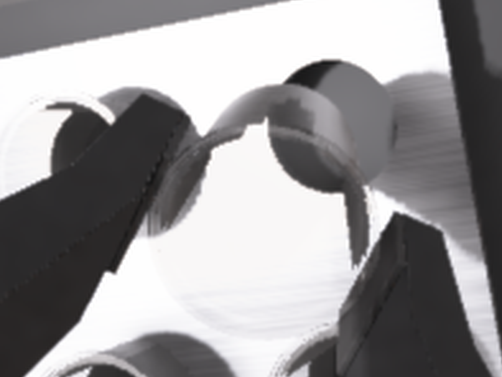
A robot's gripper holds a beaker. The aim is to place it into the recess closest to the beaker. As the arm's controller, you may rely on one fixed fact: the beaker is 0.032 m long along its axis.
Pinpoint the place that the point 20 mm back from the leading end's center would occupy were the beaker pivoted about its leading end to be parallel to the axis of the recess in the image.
[238, 166]
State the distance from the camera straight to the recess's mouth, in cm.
21.0 cm
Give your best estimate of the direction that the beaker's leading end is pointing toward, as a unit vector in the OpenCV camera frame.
[0.00, -0.22, 0.98]
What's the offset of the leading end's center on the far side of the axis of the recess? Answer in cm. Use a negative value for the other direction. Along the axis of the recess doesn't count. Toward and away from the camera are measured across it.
-0.03
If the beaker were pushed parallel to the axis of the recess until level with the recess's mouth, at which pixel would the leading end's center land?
[335, 138]
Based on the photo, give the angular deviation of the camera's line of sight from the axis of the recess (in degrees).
17
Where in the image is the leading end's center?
[281, 154]
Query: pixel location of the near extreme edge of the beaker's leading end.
[351, 131]
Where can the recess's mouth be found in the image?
[330, 125]
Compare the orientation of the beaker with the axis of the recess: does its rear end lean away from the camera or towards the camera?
towards
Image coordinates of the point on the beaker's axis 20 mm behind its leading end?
[271, 202]
